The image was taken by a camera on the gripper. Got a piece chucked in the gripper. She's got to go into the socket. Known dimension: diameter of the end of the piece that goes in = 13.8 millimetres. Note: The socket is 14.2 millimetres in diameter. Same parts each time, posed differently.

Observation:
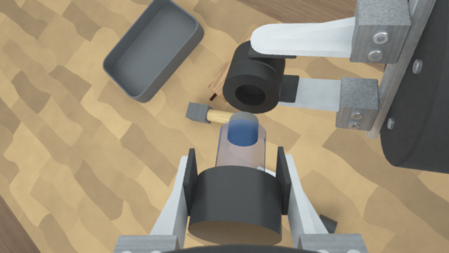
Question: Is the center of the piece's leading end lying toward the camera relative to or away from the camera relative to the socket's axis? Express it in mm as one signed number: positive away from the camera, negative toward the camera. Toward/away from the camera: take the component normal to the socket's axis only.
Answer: 8.1
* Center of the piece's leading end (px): (244, 120)
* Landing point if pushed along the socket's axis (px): (247, 106)
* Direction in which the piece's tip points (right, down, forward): [0.11, -0.82, 0.57]

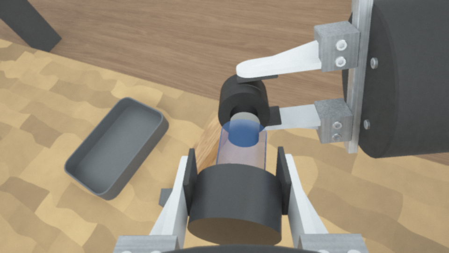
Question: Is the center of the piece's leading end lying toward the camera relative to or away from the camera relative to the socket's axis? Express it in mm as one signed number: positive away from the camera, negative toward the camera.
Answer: -3.7
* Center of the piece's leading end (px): (245, 121)
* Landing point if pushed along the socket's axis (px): (244, 109)
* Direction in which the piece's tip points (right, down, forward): [0.12, -0.80, 0.59]
